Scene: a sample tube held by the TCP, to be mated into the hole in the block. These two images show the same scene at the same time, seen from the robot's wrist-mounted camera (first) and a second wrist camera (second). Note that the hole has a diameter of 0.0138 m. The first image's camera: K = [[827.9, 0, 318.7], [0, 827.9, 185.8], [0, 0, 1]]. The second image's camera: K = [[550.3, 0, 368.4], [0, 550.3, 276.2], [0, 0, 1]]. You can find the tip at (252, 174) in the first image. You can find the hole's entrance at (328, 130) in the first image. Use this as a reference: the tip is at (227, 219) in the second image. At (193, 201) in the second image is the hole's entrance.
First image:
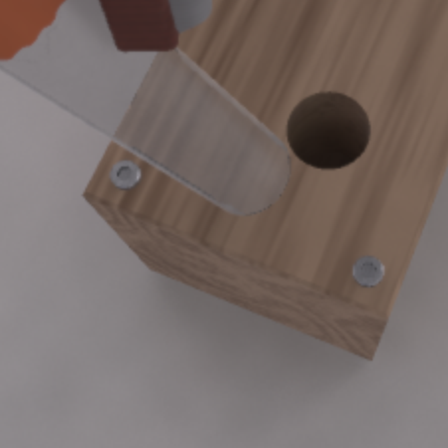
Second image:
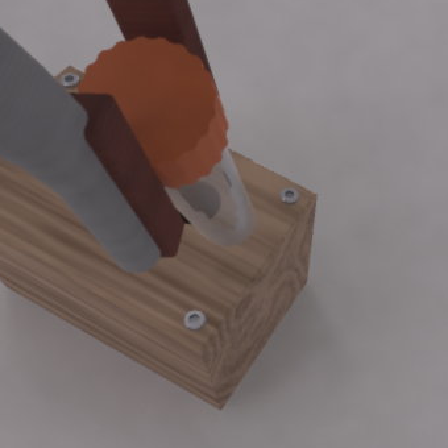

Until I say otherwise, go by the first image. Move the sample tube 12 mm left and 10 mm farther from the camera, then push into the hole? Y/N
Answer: No. That move goes the wrong way. Swing the sample tube's upper end 20 degrees right and 3 degrees closer to the camera, pivoting on its tip. Move the sample tube 12 mm right and 10 mm farther from the camera. Then push it straight in.
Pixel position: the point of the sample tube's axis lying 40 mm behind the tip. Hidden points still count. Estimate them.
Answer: (85, 49)
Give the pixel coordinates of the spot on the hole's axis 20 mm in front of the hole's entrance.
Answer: (328, 75)
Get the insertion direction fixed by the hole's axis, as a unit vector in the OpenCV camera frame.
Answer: [0.01, 0.32, 0.95]
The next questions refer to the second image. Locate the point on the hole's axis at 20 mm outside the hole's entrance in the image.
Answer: (182, 150)
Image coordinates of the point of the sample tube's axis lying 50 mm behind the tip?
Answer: (173, 138)
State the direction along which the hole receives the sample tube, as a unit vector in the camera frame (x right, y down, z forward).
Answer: [-0.15, 0.46, 0.88]
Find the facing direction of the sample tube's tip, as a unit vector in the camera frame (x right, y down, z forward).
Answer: [-0.10, 0.13, 0.99]
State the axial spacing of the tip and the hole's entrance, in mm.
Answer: 12 mm
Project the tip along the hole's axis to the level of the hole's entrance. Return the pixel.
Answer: (231, 245)
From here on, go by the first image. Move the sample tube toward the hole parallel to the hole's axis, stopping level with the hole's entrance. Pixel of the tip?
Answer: (258, 199)
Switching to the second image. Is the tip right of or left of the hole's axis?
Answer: right
